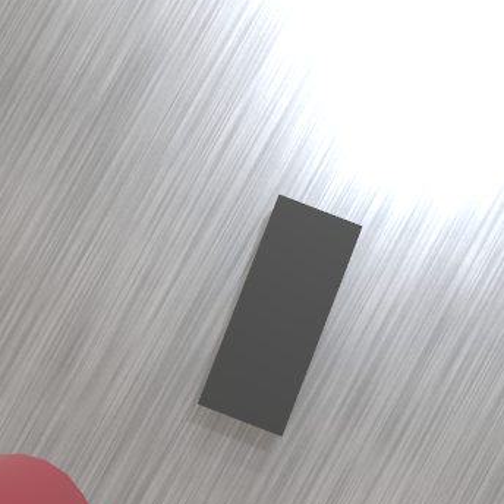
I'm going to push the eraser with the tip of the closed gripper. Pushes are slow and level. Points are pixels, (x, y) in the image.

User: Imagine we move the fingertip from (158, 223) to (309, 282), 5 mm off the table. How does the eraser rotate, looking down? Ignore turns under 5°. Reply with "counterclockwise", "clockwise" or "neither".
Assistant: clockwise
